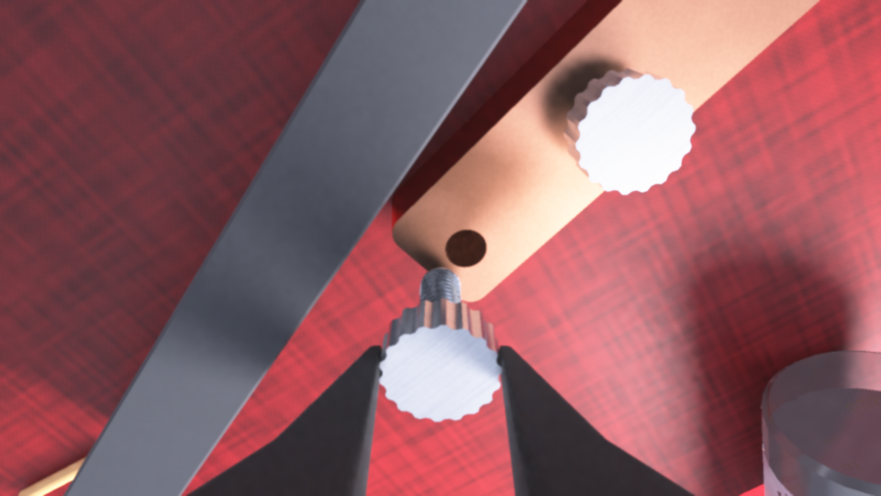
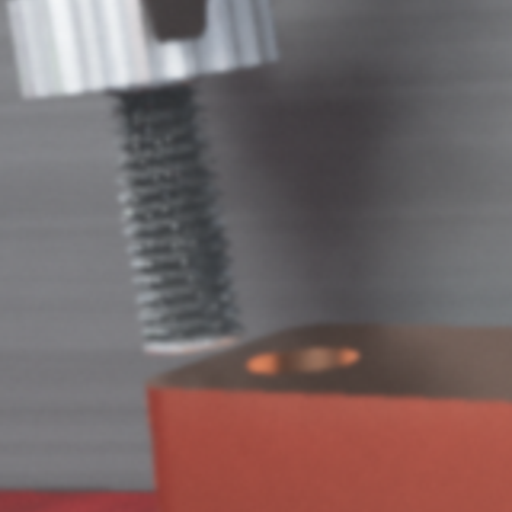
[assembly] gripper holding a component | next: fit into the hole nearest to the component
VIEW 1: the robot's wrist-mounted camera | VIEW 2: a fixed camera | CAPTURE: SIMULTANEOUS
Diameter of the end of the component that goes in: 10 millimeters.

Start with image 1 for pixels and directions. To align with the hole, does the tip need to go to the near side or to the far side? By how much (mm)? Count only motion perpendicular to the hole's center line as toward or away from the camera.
near side, 7.3 mm

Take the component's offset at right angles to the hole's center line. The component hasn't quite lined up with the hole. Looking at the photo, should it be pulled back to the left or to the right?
It should be pulled back to the right.

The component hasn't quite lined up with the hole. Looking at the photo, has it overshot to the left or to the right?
It has overshot to the left.

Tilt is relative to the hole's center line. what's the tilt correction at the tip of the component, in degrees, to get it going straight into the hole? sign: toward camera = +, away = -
-2°

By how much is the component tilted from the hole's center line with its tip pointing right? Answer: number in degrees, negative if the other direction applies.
5
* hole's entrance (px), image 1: (466, 248)
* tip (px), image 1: (440, 284)
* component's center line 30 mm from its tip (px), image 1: (440, 362)
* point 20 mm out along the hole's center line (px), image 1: (477, 288)
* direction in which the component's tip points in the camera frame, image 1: [0.00, -0.47, 0.88]
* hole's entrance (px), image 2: (301, 360)
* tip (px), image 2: (195, 344)
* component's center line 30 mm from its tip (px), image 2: (144, 25)
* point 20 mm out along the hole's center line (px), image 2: (282, 145)
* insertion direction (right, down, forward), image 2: [0.08, 0.98, 0.19]
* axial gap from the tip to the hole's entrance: 1.6 mm
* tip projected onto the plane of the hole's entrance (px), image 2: (196, 361)
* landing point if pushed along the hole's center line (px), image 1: (439, 281)
